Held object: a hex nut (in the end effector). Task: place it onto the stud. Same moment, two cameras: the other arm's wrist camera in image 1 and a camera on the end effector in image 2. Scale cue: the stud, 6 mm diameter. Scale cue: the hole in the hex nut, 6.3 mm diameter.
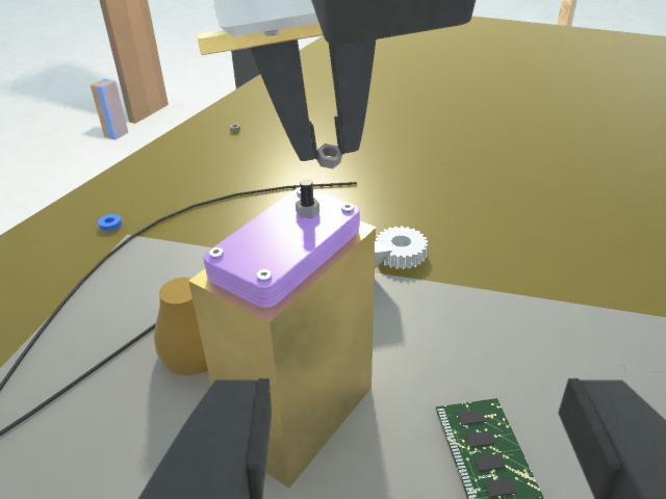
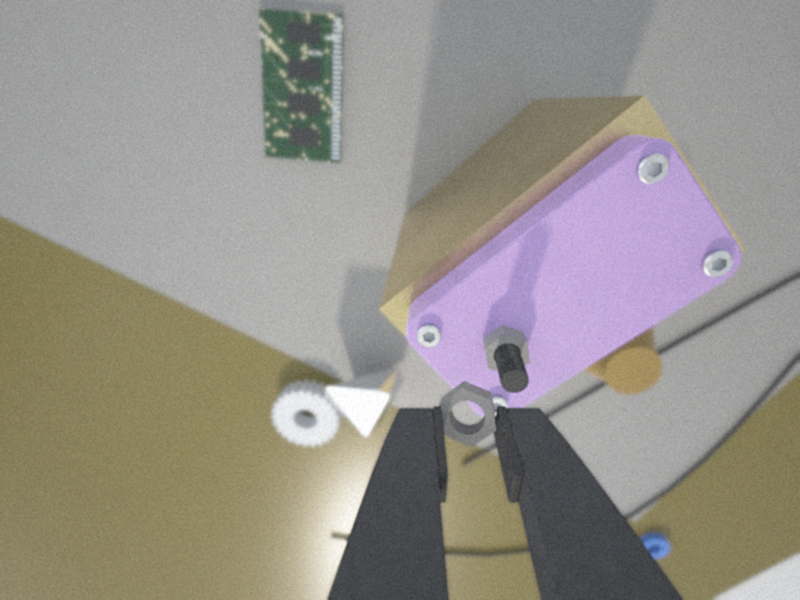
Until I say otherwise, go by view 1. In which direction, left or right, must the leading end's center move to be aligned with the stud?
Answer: Left

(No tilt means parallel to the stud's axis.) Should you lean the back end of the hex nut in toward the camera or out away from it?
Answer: away

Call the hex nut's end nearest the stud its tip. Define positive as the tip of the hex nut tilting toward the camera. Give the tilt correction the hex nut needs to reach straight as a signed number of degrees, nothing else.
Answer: 15

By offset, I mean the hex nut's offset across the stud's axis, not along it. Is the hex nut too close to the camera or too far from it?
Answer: Too far
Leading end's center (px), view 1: (327, 160)
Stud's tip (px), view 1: (306, 182)
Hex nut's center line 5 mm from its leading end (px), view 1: (329, 152)
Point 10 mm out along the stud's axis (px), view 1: (305, 161)
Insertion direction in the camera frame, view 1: [0.02, 0.81, 0.59]
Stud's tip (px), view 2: (515, 381)
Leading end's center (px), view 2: (468, 408)
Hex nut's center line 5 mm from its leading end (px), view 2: (467, 417)
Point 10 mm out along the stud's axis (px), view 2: (523, 412)
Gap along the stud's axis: 8.8 mm
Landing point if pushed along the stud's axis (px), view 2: (465, 382)
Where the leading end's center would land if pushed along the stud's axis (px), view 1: (328, 178)
